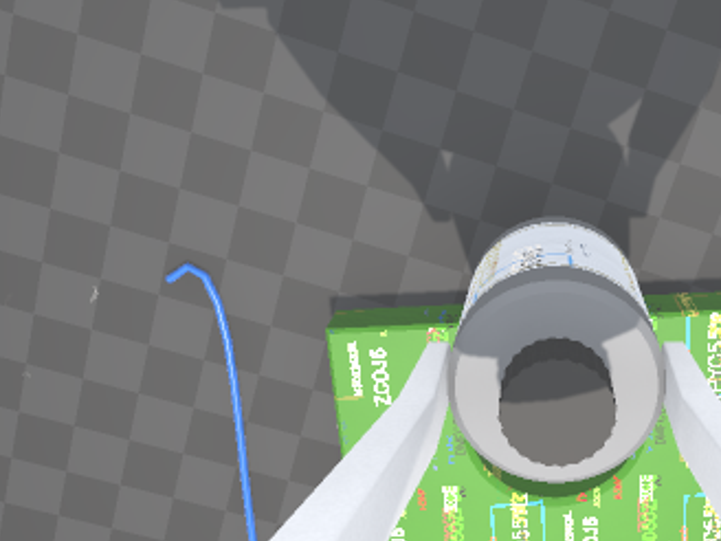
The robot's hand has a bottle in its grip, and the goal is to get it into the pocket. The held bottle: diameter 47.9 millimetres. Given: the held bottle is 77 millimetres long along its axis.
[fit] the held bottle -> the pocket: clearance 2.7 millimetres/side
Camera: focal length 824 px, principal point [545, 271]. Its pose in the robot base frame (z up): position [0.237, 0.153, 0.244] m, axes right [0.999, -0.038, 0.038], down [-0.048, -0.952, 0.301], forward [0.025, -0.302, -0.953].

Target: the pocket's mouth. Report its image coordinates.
[555, 425]

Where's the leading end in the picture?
[553, 295]

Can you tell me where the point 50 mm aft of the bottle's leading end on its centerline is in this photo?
[555, 362]

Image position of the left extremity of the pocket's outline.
[469, 436]

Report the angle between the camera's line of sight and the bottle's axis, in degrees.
18°

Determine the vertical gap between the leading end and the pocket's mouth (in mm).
1.1 mm

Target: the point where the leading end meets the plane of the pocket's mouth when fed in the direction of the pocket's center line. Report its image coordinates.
[553, 294]

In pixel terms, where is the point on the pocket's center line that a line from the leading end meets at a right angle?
[555, 427]

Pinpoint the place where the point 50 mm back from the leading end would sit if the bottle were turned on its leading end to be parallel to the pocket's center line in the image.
[563, 366]

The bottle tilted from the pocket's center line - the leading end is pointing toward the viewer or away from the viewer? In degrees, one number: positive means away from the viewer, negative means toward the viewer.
1

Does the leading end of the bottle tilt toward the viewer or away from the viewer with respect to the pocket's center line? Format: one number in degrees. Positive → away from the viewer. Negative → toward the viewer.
1

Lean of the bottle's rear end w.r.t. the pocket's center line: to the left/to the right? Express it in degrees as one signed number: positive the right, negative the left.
-2

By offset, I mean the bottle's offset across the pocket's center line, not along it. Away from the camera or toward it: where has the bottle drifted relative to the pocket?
Toward it

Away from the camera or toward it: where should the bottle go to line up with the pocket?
Away from it

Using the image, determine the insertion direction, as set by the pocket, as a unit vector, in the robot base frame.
[0.00, 0.00, -1.00]

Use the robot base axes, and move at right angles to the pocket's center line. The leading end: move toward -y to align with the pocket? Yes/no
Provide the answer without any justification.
Yes

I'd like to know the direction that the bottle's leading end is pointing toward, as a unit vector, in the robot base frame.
[0.04, -0.02, -1.00]
